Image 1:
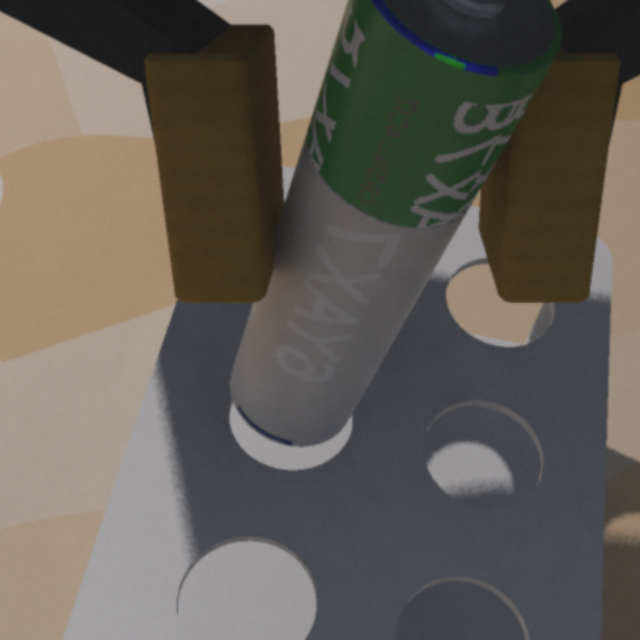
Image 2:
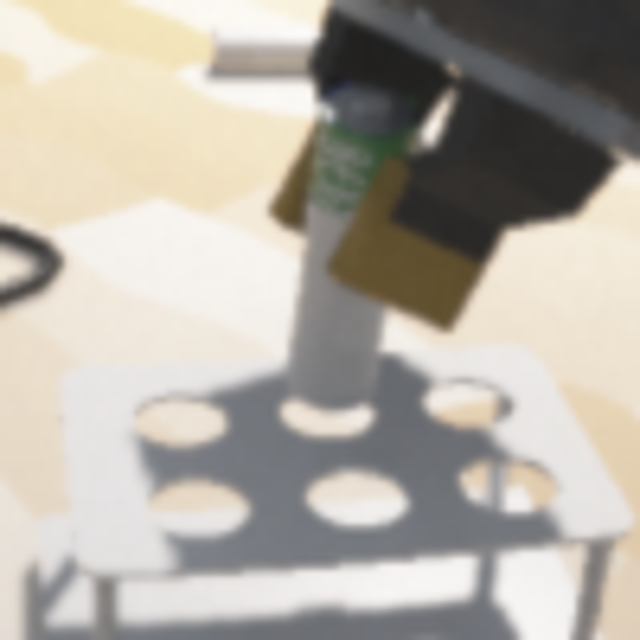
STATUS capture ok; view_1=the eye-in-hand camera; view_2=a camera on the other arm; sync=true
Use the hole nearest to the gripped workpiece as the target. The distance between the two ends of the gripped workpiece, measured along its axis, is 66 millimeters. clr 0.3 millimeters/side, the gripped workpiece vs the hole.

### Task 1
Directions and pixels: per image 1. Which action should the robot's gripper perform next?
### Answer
Tilt the gripped workpiece's rear end 11° left, pivoting on its bottom. Then push it straight in.
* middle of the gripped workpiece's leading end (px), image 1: (292, 392)
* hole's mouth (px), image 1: (291, 414)
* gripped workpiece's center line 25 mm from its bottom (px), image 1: (338, 287)
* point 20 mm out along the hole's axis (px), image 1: (298, 338)
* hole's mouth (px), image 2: (327, 411)
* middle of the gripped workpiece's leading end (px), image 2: (328, 383)
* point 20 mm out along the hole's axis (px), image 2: (333, 326)
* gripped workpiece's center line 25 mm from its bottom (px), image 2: (344, 286)
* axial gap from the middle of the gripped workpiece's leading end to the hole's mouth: 6.5 mm
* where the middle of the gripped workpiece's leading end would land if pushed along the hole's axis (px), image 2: (326, 410)
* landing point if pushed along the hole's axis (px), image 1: (290, 415)
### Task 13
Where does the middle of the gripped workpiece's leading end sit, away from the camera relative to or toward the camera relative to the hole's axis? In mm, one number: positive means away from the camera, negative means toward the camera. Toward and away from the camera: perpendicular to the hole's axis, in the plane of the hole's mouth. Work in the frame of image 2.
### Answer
0.2
